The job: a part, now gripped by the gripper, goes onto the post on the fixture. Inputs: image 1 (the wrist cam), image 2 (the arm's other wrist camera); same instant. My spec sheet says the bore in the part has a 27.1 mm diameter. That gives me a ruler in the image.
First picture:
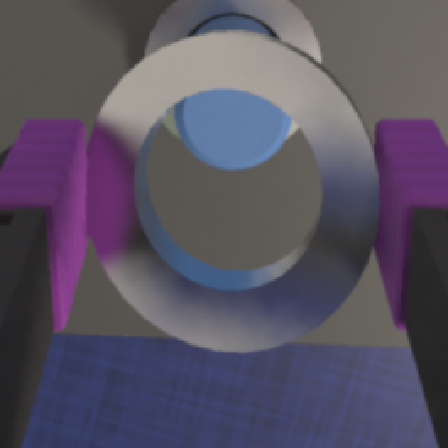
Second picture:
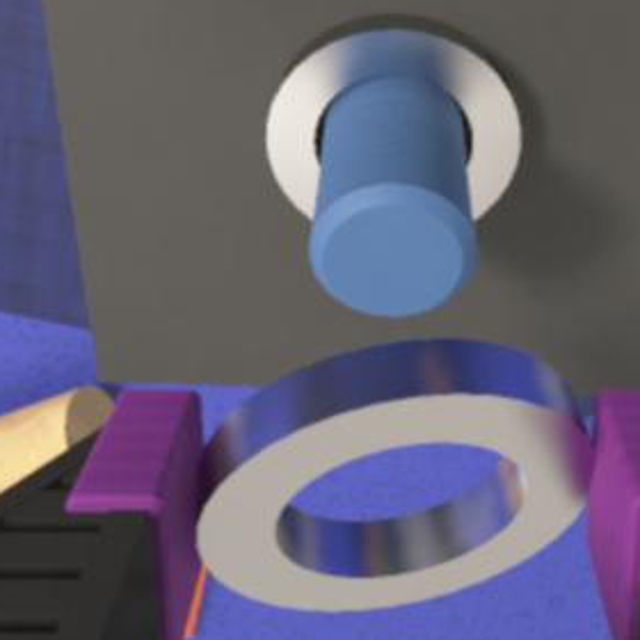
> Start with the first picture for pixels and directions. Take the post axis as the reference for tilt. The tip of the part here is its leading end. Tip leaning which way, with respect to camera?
Away from the camera.
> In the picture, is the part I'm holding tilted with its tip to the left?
No
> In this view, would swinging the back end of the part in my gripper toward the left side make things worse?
Yes
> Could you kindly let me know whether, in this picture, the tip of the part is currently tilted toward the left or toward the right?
The tip is tilted toward the right.
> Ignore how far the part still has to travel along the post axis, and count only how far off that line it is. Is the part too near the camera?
Yes
